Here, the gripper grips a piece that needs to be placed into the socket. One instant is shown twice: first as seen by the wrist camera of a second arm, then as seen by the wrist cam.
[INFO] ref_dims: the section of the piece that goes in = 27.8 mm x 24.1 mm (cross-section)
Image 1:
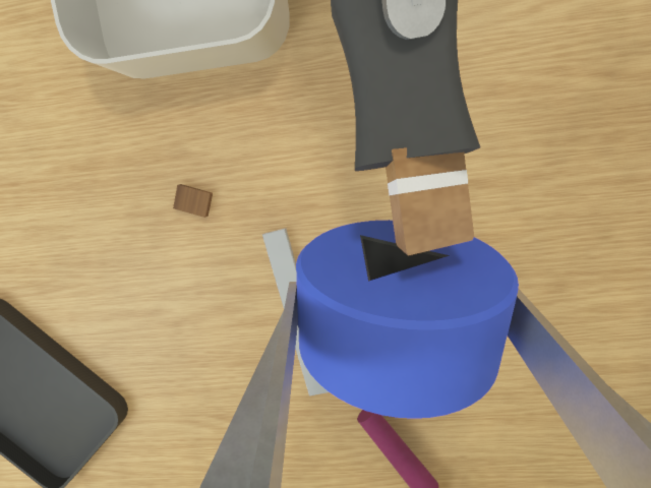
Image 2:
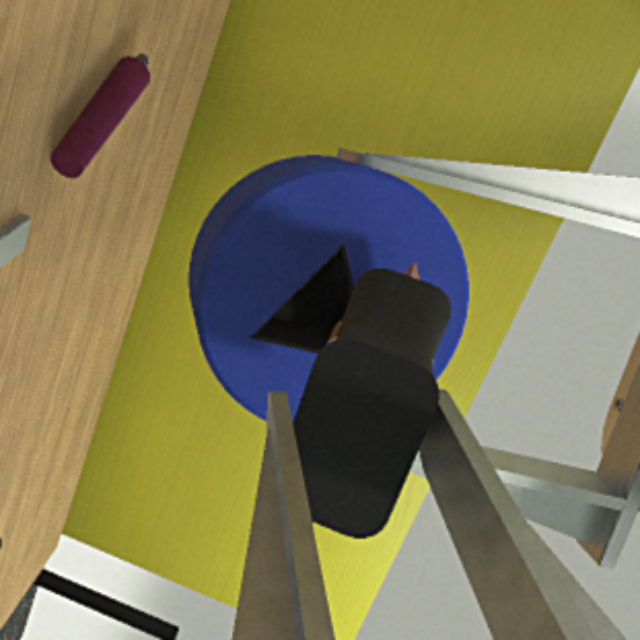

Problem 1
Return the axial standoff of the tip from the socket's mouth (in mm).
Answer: 12
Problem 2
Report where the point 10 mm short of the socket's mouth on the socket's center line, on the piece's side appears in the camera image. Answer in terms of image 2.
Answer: (329, 326)
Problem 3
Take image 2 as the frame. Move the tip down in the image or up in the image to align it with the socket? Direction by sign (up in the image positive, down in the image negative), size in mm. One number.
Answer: -3
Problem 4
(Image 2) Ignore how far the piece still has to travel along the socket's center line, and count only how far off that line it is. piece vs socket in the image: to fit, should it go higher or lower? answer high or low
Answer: low
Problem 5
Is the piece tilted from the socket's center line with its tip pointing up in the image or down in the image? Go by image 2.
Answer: up
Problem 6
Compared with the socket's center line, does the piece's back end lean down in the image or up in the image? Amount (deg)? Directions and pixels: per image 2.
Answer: 4° down
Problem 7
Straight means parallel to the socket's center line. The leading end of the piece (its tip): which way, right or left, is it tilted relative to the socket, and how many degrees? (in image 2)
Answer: Right, 22°
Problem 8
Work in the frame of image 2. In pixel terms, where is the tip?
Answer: (395, 314)
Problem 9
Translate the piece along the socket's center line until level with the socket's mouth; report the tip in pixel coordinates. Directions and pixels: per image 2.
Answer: (383, 303)
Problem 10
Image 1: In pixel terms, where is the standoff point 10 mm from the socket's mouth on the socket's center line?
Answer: (394, 231)
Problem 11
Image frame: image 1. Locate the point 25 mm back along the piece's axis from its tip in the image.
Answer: (415, 171)
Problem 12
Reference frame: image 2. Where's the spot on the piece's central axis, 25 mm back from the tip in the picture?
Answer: (384, 344)
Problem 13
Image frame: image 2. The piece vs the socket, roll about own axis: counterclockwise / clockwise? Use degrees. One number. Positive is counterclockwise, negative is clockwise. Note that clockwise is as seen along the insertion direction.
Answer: -2
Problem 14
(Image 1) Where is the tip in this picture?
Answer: (425, 247)
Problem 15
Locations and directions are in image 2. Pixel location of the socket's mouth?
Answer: (322, 316)
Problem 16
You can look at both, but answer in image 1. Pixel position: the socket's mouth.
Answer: (392, 255)
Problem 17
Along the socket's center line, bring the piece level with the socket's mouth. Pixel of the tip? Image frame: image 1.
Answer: (421, 277)
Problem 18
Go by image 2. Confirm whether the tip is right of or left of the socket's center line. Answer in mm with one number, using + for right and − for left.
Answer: +18
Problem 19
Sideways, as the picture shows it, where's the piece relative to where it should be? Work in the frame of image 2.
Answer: Too far right
